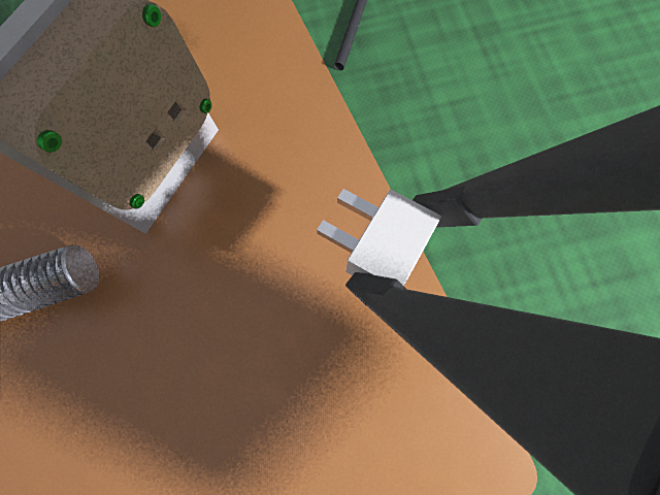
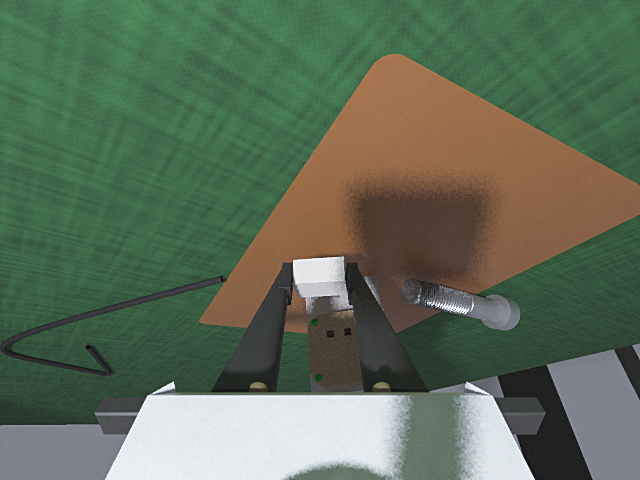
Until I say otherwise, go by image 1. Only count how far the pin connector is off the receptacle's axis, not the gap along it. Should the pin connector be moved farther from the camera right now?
No

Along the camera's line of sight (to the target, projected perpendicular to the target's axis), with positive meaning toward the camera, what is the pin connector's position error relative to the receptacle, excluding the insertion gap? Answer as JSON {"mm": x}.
{"mm": -2.1}

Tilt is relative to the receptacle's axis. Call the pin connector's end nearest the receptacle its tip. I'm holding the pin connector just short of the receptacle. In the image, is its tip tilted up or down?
Up

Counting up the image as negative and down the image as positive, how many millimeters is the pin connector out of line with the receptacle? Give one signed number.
+0.7 mm

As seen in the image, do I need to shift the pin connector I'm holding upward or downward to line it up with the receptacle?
upward
